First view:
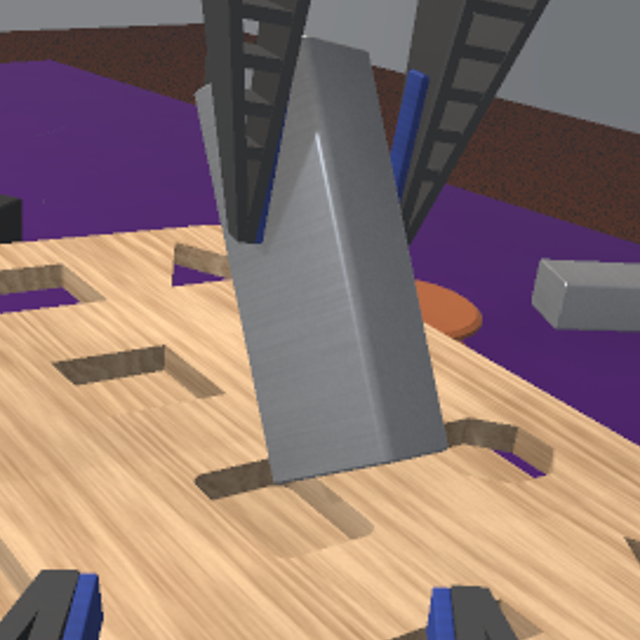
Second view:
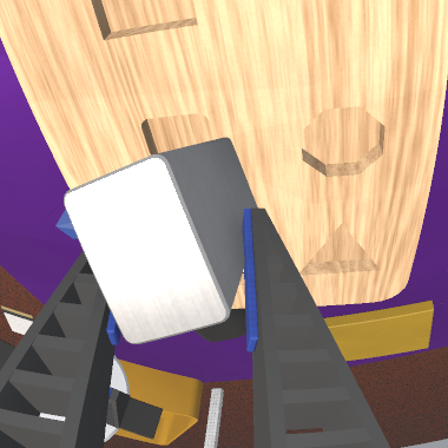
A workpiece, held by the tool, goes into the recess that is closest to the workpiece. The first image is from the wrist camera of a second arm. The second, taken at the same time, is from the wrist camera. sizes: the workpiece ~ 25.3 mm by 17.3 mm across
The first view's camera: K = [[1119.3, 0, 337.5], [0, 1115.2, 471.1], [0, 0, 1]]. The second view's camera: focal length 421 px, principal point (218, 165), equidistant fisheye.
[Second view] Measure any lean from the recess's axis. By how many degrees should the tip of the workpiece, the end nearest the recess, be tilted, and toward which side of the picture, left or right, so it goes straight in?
10° to the left
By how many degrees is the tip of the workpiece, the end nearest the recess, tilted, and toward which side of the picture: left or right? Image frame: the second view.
10° to the right
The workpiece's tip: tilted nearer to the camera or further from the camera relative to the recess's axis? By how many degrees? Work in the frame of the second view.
32° further
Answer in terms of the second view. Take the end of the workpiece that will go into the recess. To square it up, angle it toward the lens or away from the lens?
Toward the lens
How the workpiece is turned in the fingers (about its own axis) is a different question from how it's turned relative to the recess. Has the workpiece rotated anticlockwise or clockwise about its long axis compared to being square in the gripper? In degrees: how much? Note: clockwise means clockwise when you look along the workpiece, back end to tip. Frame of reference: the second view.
25° anticlockwise
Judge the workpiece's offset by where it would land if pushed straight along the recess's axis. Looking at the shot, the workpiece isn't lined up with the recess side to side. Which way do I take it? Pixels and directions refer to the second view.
Left
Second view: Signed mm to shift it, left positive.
11.9 mm
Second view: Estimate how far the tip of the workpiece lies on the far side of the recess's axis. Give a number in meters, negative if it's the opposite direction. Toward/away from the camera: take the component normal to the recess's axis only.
0.0022
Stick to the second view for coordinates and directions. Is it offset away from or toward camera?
Away
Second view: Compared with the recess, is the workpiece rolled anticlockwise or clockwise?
anticlockwise
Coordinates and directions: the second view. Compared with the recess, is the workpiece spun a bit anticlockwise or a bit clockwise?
anticlockwise
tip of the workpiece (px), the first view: (360, 468)
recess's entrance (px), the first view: (282, 503)
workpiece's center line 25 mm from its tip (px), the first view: (330, 318)
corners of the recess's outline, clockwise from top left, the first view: (186, 477), (287, 453), (382, 531), (277, 562)
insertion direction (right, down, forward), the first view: [-0.11, 0.87, 0.49]
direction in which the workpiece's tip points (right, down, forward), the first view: [0.20, 0.98, 0.02]
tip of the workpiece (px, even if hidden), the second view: (218, 186)
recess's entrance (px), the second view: (183, 155)
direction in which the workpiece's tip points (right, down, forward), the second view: [0.16, -0.10, 0.98]
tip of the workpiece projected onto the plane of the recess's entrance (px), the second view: (220, 169)
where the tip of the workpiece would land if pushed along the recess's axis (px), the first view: (355, 508)
